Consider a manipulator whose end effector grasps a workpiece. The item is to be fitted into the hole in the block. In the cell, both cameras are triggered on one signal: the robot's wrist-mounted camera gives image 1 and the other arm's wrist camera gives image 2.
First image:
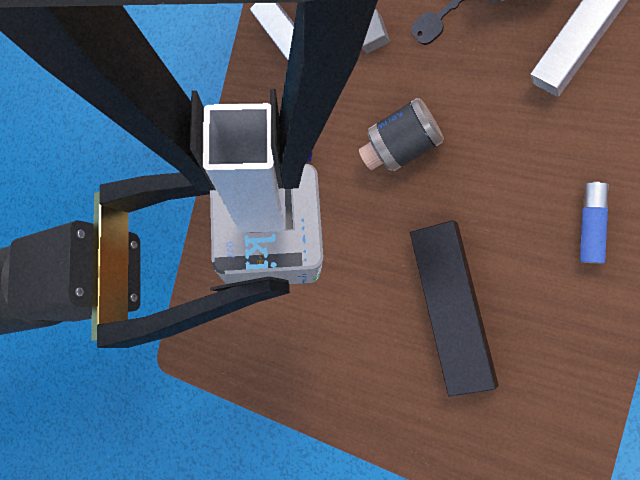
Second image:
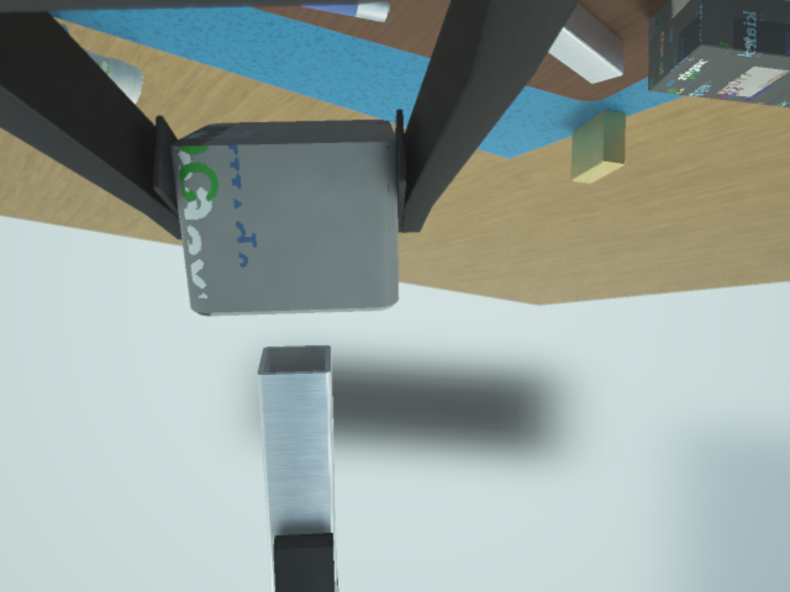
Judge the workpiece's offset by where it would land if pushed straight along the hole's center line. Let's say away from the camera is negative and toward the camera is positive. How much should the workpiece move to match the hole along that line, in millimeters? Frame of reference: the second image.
-2.1 mm

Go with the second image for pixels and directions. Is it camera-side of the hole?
Yes.

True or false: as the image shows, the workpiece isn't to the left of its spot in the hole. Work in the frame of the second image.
False
